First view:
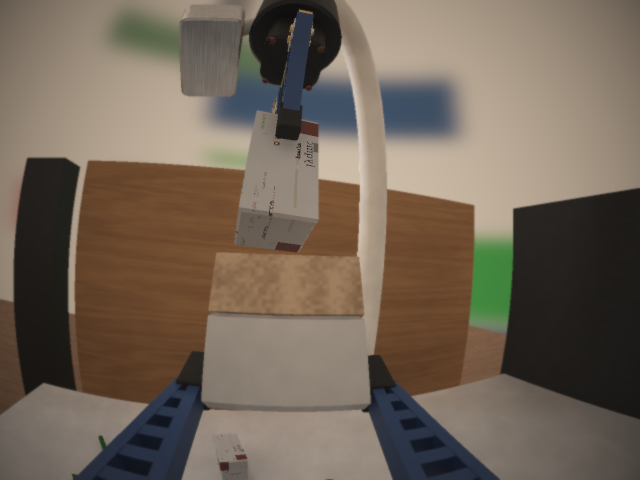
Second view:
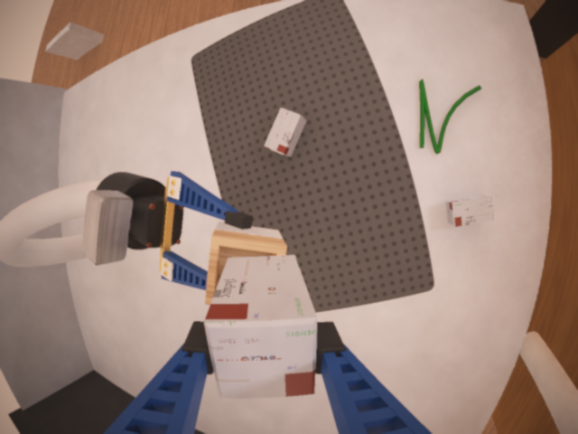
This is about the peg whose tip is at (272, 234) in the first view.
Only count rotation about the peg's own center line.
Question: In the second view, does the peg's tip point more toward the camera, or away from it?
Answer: away
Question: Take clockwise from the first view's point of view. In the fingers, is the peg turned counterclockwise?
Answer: no
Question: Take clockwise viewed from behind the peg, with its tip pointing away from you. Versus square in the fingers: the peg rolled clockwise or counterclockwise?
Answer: counterclockwise
